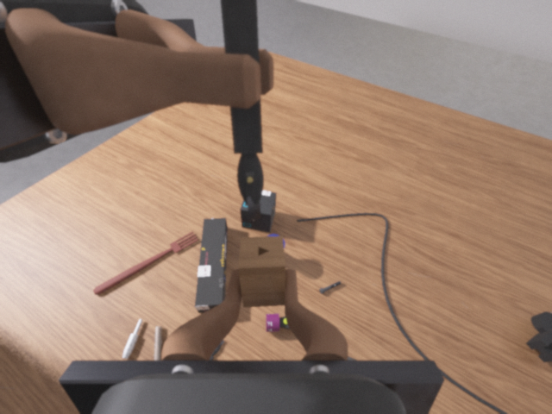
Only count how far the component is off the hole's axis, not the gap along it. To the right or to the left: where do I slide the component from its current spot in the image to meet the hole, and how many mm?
To the right, 2.3 mm
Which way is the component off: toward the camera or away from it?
Toward the camera, 8.1 mm.
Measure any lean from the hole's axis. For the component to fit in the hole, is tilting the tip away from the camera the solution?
Yes
